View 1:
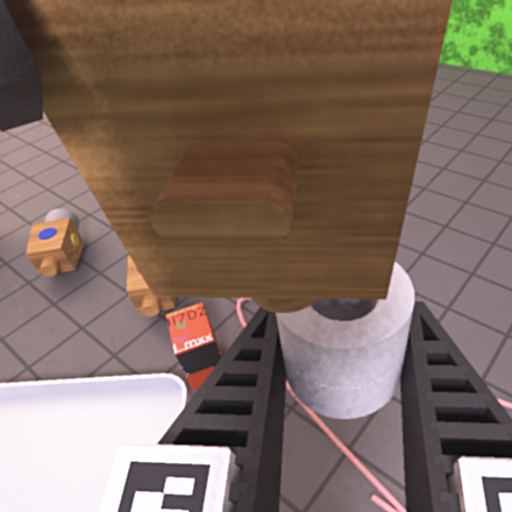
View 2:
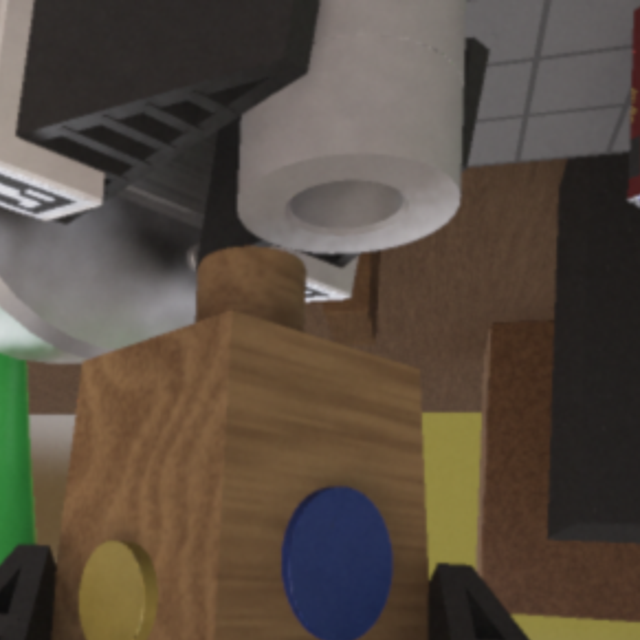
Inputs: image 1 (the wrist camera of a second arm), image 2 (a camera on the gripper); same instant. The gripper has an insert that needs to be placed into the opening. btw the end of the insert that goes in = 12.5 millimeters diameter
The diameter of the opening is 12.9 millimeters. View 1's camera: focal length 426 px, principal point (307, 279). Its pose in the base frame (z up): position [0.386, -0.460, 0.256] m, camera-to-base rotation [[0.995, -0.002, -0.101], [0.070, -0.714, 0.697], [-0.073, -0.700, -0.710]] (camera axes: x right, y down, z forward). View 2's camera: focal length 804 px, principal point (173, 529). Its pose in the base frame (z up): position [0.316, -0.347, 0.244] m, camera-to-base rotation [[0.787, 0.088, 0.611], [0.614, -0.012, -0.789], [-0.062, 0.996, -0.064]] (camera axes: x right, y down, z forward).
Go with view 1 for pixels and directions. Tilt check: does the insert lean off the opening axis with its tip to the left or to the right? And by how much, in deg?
0 deg
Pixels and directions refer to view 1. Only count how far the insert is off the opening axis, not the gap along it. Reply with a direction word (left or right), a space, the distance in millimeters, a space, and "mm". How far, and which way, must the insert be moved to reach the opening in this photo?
right 9 mm
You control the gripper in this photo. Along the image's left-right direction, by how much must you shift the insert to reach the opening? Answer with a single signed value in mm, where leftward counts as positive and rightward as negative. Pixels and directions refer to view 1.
-9 mm
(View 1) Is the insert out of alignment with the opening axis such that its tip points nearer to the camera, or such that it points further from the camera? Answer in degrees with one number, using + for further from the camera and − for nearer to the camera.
0
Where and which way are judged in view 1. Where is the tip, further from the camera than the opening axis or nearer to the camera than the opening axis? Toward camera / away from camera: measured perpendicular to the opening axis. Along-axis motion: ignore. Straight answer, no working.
nearer
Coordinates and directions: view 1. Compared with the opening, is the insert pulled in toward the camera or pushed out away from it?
Pulled in
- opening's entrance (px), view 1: (343, 291)
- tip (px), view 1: (286, 284)
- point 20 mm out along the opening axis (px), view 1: (343, 198)
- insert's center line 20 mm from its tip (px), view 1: (272, 174)
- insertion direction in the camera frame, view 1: [0.06, 0.70, 0.71]
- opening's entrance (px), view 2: (345, 209)
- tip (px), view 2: (252, 267)
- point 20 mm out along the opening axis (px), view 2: (339, 380)
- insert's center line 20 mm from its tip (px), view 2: (244, 441)
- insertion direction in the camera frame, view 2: [0.05, -1.00, 0.06]
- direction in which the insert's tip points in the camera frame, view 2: [0.05, -1.00, 0.05]
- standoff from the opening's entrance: 8 mm
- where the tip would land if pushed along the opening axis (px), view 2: (254, 202)
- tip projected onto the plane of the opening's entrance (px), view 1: (290, 315)
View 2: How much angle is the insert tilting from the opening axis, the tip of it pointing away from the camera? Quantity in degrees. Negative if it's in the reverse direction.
0
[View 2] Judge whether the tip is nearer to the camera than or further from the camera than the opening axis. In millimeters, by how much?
2 mm nearer
